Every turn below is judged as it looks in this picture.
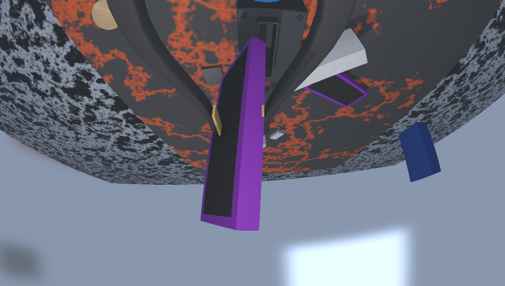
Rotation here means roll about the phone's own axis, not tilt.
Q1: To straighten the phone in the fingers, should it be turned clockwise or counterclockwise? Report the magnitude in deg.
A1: 30° counterclockwise

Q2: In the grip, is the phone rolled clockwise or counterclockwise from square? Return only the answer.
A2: Clockwise
